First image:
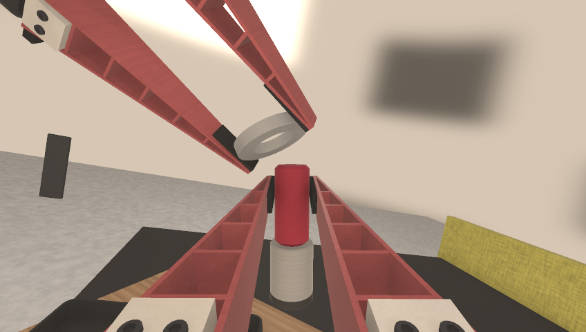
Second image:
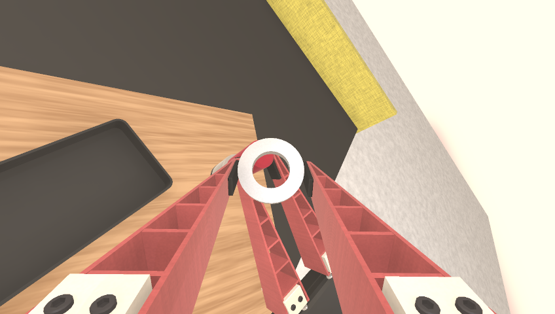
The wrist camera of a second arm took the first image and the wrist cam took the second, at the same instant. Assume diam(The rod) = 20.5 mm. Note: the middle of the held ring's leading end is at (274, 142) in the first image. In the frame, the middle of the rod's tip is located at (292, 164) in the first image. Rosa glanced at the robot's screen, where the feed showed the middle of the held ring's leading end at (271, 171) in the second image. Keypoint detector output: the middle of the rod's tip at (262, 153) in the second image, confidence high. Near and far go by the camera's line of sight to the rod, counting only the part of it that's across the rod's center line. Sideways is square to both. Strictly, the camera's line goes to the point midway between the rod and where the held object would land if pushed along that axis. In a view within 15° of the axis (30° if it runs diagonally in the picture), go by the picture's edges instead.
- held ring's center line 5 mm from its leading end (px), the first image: (270, 134)
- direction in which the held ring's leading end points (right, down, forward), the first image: [0.42, 0.89, -0.19]
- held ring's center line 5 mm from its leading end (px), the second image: (271, 169)
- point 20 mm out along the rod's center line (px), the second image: (277, 143)
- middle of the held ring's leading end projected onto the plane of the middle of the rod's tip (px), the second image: (261, 175)
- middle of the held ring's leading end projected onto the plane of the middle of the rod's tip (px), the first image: (274, 166)
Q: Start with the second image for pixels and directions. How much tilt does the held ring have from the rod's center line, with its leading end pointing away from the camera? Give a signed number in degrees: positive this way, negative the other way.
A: 27
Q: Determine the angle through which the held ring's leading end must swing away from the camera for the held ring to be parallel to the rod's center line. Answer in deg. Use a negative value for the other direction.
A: -27
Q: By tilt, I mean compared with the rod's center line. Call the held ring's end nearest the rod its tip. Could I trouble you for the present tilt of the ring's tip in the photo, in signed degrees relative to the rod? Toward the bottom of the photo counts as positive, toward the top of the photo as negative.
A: +13°
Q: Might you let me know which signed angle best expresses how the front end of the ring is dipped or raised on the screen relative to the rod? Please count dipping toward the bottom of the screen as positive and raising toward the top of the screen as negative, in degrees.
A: +13°
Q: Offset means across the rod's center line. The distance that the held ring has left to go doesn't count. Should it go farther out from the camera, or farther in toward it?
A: Farther out from the camera, 9.1 mm.
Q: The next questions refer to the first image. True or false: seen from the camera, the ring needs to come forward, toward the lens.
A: False
